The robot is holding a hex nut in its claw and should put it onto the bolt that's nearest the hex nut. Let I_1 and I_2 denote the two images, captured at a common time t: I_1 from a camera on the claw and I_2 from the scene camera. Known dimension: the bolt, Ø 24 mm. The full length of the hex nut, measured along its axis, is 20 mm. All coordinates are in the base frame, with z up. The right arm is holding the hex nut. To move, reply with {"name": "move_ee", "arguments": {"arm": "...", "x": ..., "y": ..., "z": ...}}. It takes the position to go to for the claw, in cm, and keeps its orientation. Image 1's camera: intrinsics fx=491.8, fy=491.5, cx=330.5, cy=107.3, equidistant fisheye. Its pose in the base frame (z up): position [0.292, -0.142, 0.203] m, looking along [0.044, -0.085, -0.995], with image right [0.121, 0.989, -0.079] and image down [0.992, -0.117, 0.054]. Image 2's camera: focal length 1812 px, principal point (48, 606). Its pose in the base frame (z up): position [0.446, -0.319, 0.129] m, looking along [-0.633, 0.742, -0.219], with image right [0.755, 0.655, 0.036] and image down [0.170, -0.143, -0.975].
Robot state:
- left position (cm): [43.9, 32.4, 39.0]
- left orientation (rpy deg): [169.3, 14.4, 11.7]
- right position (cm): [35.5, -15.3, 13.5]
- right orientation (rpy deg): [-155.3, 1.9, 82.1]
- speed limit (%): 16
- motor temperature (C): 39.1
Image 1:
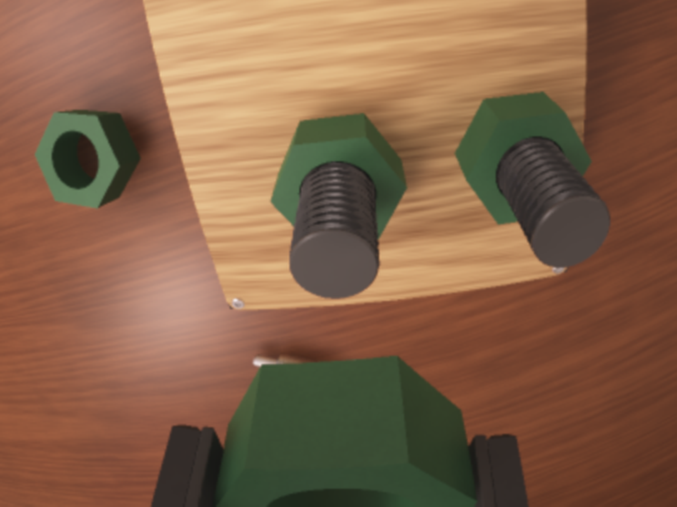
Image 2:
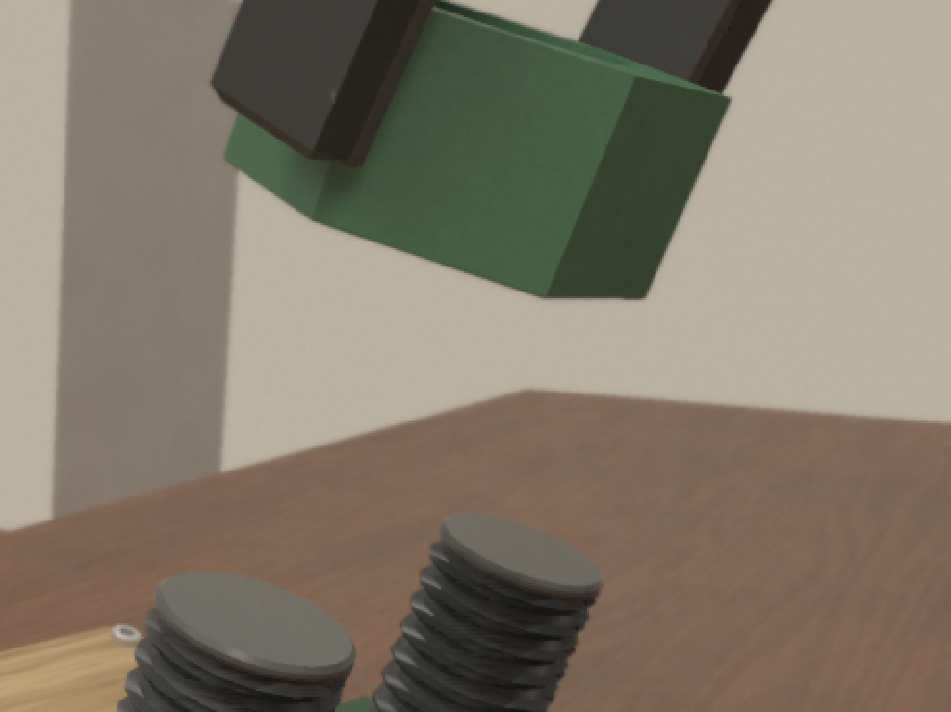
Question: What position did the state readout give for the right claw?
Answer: [35.5, -15.3, 13.5]
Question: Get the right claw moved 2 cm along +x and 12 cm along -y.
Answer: {"name": "move_ee", "arguments": {"arm": "right", "x": 37.5, "y": -27.3, "z": 13.5}}
